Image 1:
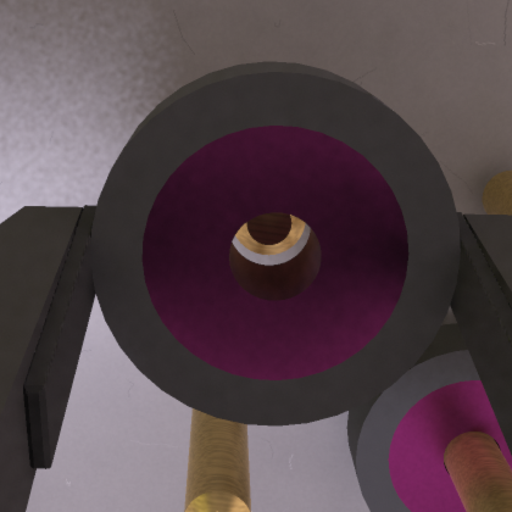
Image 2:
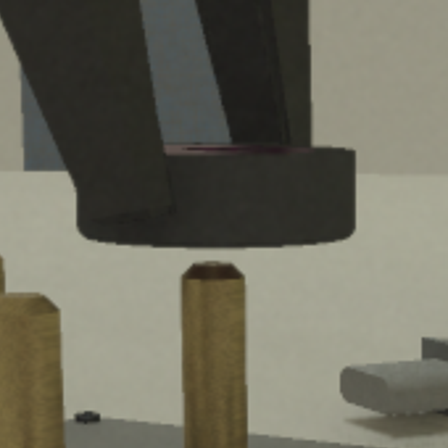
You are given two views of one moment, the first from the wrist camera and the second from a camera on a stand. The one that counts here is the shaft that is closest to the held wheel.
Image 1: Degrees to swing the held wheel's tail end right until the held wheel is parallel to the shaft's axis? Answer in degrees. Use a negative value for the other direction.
0
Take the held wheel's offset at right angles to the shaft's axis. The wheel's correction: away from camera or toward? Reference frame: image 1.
Away from the camera.
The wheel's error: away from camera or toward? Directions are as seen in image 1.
Toward the camera.
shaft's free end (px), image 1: (269, 223)
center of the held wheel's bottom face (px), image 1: (269, 226)
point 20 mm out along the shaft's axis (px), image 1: (278, 276)
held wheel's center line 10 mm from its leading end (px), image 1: (274, 251)
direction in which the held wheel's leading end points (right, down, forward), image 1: [0.00, -0.22, 0.97]
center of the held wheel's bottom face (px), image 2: (217, 235)
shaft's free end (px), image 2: (212, 263)
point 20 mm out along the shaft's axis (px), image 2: (210, 120)
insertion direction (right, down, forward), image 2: [-0.02, 0.97, 0.22]
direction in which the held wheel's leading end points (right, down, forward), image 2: [-0.01, 0.97, 0.22]
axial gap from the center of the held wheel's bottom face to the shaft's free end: 4.0 mm
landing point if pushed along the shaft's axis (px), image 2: (218, 263)
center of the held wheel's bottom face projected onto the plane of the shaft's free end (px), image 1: (268, 217)
